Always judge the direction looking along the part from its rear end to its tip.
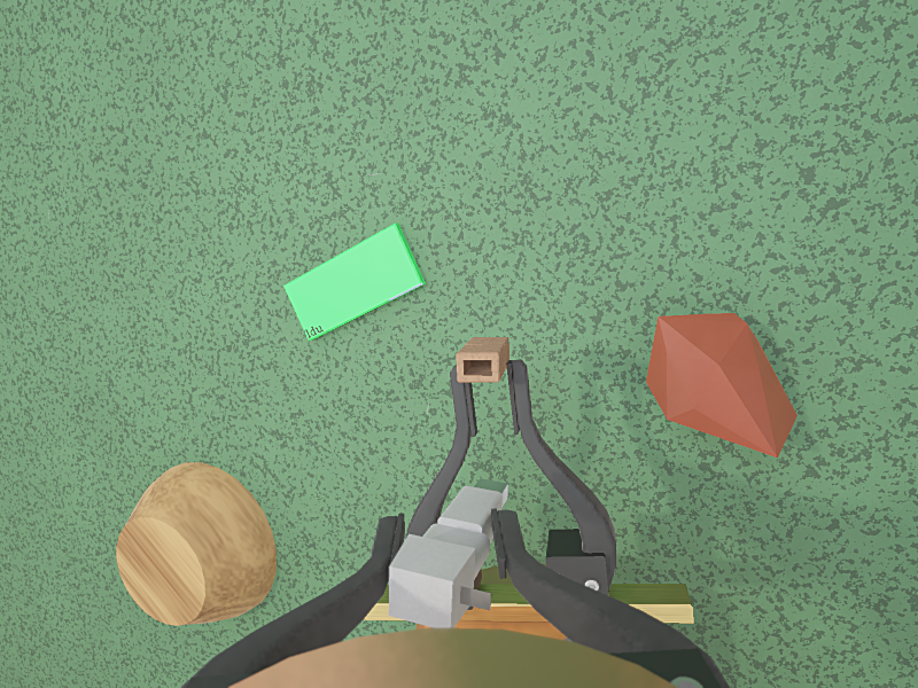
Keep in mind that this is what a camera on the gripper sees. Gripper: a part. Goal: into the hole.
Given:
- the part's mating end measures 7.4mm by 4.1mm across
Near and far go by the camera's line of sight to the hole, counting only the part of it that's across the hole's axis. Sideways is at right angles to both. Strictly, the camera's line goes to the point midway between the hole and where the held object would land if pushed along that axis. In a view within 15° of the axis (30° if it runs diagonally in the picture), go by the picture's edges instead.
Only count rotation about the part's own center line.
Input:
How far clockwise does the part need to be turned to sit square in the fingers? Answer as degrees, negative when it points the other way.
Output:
-5

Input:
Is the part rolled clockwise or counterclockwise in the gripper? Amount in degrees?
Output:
clockwise, 5 deg
